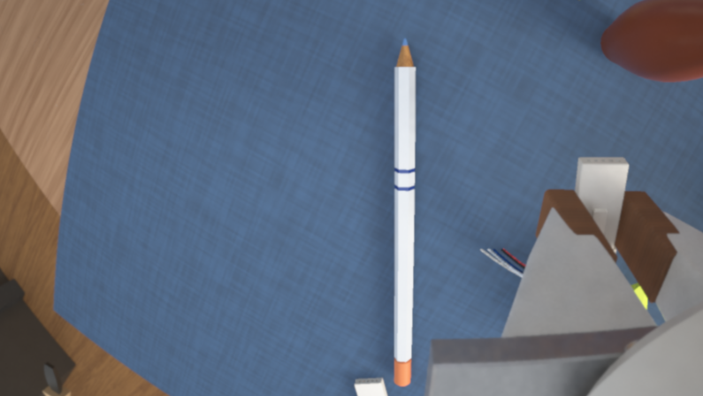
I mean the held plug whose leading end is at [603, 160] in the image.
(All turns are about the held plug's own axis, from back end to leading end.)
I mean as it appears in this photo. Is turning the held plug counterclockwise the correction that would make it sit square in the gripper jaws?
yes

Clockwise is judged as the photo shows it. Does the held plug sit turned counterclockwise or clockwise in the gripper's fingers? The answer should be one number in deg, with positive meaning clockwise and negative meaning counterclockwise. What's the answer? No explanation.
8.2

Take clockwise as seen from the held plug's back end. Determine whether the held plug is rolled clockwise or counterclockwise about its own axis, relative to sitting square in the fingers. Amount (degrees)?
counterclockwise, 8.2°
